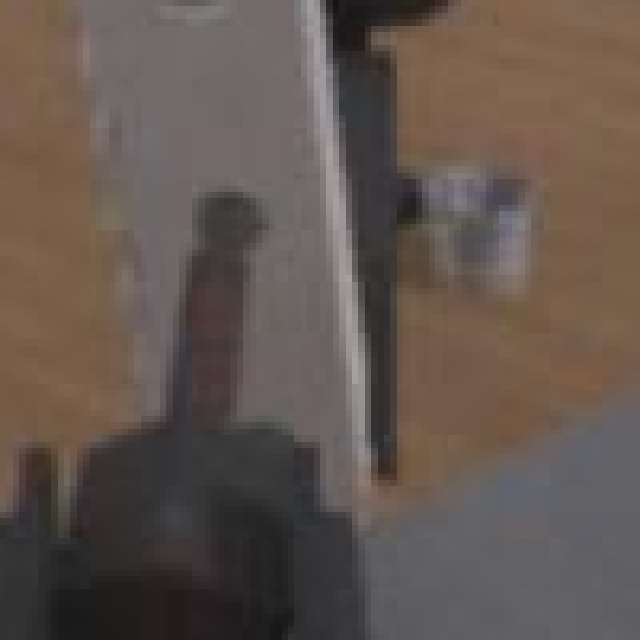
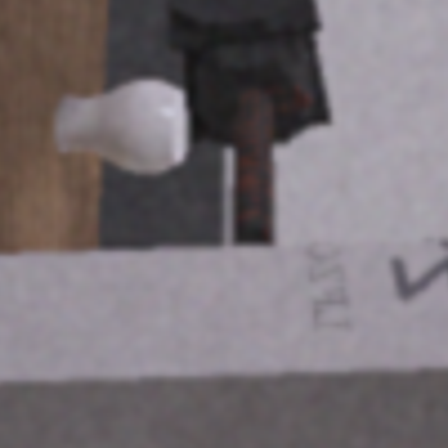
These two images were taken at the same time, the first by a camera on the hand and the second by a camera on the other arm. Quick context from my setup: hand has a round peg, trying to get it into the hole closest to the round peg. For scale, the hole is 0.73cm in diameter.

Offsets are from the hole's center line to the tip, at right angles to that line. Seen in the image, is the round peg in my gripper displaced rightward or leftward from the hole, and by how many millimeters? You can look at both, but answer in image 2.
Rightward, 4 mm

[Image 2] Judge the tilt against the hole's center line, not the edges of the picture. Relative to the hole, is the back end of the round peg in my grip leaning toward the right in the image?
Yes

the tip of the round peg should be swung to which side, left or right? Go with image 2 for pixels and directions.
right

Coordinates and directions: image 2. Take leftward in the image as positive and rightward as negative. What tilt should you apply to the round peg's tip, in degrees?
-2.3°
